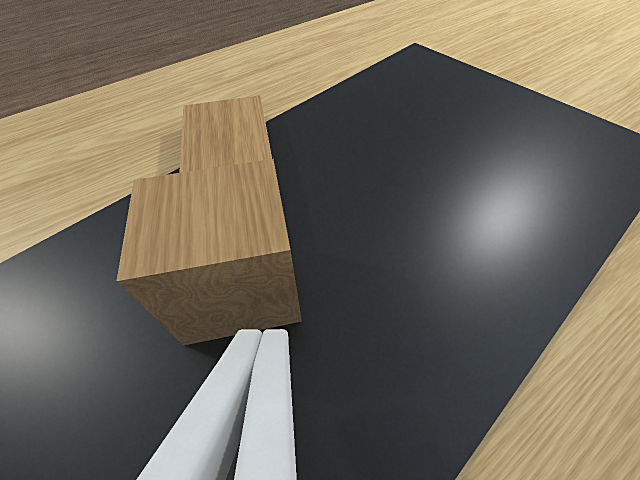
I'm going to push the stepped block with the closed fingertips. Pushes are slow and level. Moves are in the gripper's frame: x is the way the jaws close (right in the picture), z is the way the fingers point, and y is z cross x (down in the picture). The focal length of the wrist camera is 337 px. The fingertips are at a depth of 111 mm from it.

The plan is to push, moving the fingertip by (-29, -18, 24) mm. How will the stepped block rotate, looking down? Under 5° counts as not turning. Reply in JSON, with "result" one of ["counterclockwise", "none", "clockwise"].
{"result": "clockwise"}
